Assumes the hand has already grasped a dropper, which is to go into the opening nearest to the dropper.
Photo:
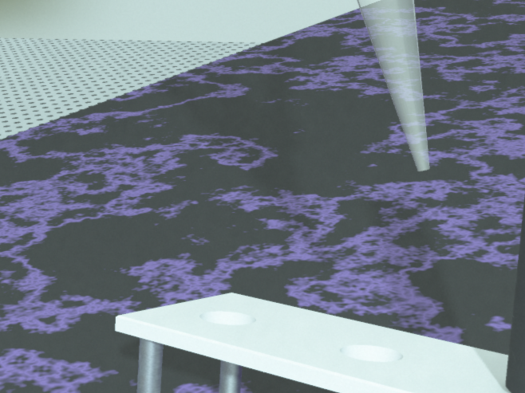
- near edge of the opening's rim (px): [370, 361]
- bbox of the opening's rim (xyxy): [340, 345, 403, 361]
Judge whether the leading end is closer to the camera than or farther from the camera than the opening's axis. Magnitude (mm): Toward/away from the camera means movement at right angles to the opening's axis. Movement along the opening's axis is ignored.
closer, 4 mm
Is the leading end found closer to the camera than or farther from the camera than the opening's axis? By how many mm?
closer, 4 mm
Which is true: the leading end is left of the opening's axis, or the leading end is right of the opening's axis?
right
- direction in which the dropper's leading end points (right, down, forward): [0.23, 0.97, 0.06]
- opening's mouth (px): [371, 353]
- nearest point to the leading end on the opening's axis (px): [387, 165]
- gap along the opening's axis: 36 mm
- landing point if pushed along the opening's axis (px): [406, 362]
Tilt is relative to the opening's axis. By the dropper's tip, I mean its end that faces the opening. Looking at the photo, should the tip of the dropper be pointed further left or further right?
It should be pointed further left.
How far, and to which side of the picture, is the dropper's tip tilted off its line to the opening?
17° to the right
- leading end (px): [423, 170]
